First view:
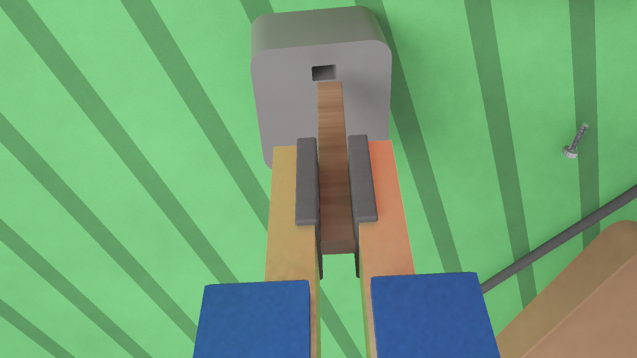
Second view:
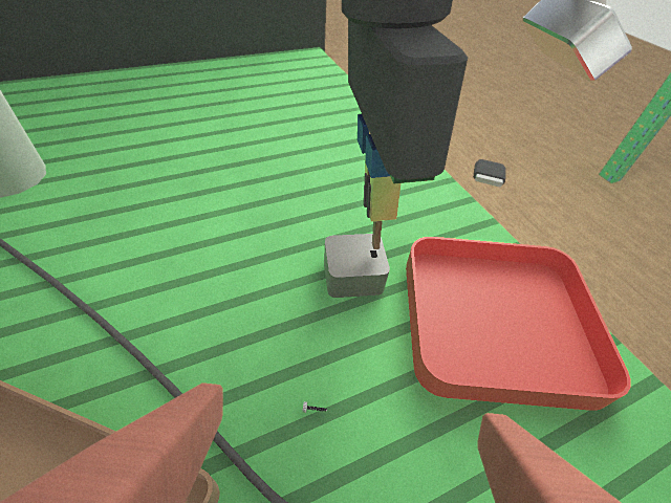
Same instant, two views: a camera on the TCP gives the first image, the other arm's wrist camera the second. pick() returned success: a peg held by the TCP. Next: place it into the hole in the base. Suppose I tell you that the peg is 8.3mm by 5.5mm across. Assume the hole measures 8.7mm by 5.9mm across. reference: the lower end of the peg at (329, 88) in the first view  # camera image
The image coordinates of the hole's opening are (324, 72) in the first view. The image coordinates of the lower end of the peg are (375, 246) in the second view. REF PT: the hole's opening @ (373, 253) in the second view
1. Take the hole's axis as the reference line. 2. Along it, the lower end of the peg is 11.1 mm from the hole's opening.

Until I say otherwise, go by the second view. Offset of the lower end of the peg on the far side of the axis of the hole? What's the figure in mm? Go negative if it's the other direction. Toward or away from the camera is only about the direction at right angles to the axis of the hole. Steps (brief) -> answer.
The second view: tip at (375, 246), hole at (373, 253)
The first view: tip at (329, 88), hole at (324, 72)
Let g be the gap along the axis, d the offset away from the second view's camera, and s the offset to the right in the second view
s ≈ 0.2 mm
In the second view it looks 7.1 mm out along the axis: 0.67 g + 0.74 d = 7.1
In the first view it looks 5.5 mm out along the axis: 0.49 g - 0.41 d - 0.77 s = 5.5
Solving: g = 11.1 mm, d = -0.5 mm
=> -0.5
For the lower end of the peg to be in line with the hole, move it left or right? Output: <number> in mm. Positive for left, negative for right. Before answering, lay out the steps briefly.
Tip at (375, 246), hole at (373, 253)
Gap along the axis ≈ 11.1 mm
Pushed straight in, it lands at (374, 254)
Its miss has a component of 0.2 px right
Scale that way ≈ 1.11 px/mm
Offset = 0.2 / 1.11 = 0.2 mm
=> 0.2
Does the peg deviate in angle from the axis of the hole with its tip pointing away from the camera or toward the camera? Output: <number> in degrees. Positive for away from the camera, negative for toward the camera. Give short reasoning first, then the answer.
If it were straight, the peg would be seen about 44° from end-on
It's seen about 47° from end-on
Its tail end leans 47 - 44 = 3° away from the camera, so its tip points toward the camera
=> -3
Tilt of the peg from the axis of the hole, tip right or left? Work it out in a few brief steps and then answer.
Tip at (375, 246)
20 mm back along its center line: (377, 228)
If it were straight, that would be at (379, 230)
The difference has a component of 2.1 px left
At about 1.2 px/mm, that's 2.1 / 1.2 = 1.8 mm
Its tail end leans asin(1.8 / 20) = 5° that way, so its tip points right
=> right
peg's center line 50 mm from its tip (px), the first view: (335, 194)
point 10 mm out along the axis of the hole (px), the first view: (327, 87)
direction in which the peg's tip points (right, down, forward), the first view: [-0.02, -0.69, 0.73]
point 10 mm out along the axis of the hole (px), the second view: (375, 246)
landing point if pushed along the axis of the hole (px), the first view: (325, 72)
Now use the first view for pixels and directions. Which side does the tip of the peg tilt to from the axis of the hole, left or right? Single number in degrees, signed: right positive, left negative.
5
